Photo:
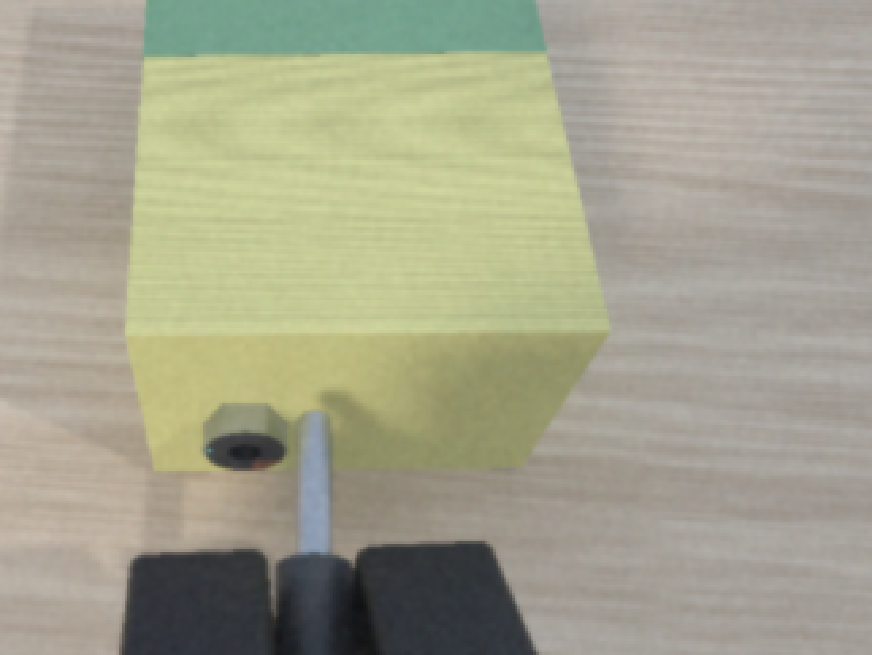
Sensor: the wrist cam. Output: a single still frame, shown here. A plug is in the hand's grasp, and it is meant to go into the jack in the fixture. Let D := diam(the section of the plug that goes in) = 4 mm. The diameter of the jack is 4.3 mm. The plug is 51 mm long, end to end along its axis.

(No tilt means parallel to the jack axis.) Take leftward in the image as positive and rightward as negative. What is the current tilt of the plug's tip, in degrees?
-2°
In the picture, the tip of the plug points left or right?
right
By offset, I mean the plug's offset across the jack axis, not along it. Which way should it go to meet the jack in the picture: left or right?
Left
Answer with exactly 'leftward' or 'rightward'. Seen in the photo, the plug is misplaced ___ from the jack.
rightward
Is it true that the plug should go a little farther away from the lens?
Yes
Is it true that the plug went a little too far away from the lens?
No
